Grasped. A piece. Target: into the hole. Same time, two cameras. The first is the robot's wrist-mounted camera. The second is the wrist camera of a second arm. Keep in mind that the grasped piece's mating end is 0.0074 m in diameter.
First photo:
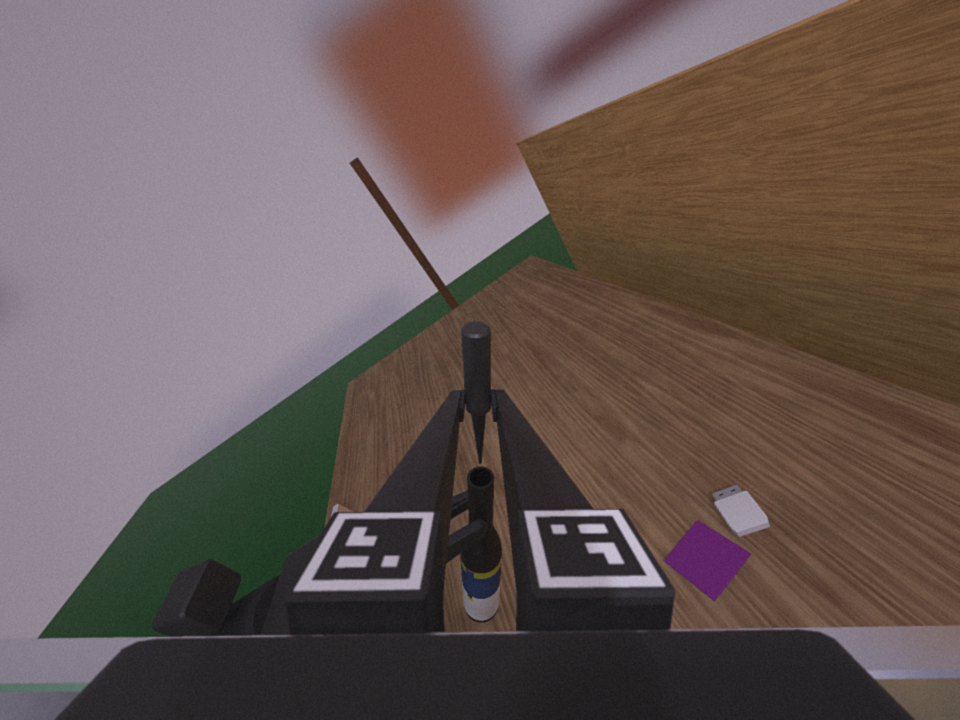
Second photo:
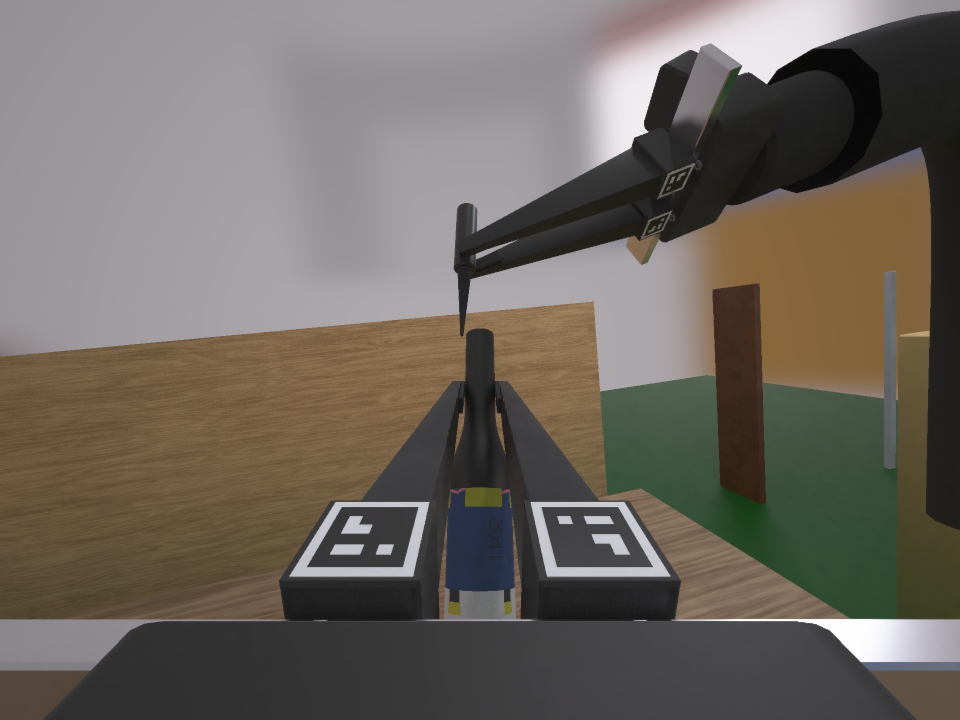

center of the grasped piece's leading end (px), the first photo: (480, 462)
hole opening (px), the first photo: (480, 477)
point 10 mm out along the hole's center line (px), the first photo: (480, 463)
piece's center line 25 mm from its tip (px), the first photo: (479, 428)
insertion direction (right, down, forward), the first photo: [0.00, 0.82, 0.58]
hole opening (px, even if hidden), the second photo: (479, 335)
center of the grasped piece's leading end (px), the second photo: (461, 335)
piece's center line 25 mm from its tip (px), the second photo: (463, 291)
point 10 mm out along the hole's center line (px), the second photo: (479, 317)
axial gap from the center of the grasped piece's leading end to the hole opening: 0 mm
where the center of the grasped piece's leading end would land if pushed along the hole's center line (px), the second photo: (461, 336)
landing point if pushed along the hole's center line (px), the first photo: (480, 463)
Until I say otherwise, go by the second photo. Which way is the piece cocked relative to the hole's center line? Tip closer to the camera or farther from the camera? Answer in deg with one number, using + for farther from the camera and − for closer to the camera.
+1
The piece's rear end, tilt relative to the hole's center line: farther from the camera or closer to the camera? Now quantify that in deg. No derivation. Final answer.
1 deg closer
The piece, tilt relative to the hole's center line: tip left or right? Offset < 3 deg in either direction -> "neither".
neither
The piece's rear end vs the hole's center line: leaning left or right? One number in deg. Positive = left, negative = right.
-1
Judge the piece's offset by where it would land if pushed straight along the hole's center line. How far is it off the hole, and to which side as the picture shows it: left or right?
9 mm to the left
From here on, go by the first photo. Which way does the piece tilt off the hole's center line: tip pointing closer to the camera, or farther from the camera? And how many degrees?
1 deg farther
